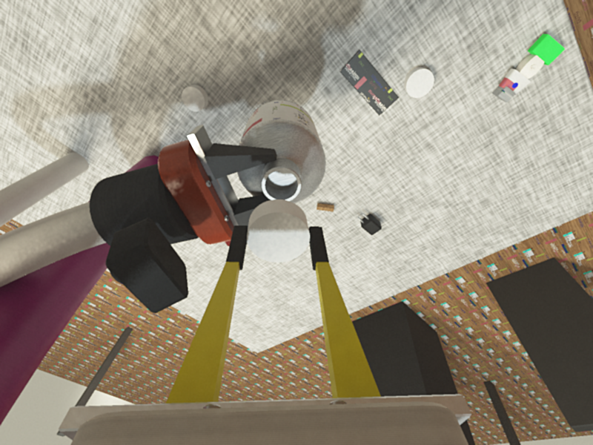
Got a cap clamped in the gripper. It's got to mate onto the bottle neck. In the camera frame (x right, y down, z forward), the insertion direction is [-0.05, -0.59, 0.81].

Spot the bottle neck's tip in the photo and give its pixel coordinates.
(281, 185)
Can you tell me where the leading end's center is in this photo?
(278, 224)
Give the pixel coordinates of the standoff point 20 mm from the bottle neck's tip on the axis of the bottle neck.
(281, 199)
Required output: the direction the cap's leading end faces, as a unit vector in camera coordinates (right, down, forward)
[-0.07, -0.56, 0.83]
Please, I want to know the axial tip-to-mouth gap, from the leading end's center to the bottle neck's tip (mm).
51.0 mm
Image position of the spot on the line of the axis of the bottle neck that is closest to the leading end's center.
(281, 224)
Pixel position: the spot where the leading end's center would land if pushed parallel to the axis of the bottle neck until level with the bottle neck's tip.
(278, 185)
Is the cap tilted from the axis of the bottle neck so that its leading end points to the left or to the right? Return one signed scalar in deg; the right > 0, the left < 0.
-1
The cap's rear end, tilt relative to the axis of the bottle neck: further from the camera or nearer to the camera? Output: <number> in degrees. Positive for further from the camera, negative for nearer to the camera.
-2
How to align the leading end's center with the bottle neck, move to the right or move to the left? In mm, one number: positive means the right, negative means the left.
2.1
